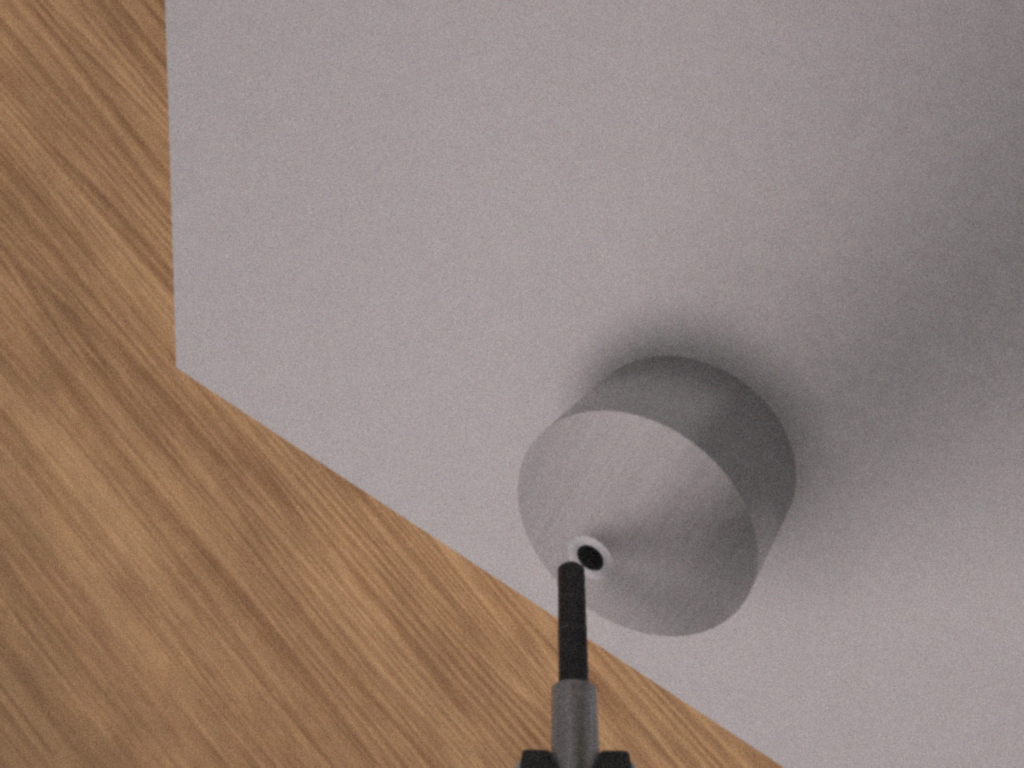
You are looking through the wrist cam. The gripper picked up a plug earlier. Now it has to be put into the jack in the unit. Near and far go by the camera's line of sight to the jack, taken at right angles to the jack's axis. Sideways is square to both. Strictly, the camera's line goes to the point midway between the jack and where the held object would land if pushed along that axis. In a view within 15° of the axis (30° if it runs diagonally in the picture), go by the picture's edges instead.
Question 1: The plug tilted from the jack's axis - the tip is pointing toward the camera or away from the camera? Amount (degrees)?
toward, 2 degrees
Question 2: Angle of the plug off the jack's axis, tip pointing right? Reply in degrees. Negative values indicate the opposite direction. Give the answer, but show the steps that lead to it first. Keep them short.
Tip at (571, 566)
30 mm back along its center line: (573, 689)
If it were straight, that would be at (503, 647)
The difference has a component of 81.9 px right
At about 5.0 px/mm, that's 81.9 / 5.0 = 16.4 mm
Its rear end leans asin(16.4 / 30) = 33° that way, so its tip points left
Final answer: -33
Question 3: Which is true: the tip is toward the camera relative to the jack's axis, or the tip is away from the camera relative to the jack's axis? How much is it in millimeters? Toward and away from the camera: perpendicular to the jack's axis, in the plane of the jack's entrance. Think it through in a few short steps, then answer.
Tip at (571, 566), jack at (590, 557)
Gap along the axis ≈ 5.2 mm
Pushed straight in, it lands at (580, 554)
Its miss has a component of 3.6 px away from the camera
Scale that way ≈ 2.96 px/mm
Offset = 3.6 / 2.96 = 1.2 mm
Final answer: away, 1.2 mm
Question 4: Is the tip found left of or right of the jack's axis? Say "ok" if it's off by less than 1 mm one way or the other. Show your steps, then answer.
Tip at (571, 566), jack at (590, 557)
Gap along the axis ≈ 5.2 mm
Pushed straight in, it lands at (580, 554)
Its miss has a component of 9.4 px left
Scale that way ≈ 4.24 px/mm
Offset = 9.4 / 4.24 = 2.2 mm
Final answer: left
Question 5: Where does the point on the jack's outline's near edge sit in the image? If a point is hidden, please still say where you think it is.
(597, 549)
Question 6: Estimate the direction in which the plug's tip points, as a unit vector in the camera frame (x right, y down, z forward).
[0.04, -0.67, 0.74]
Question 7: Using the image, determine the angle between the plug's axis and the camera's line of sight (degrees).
56 degrees
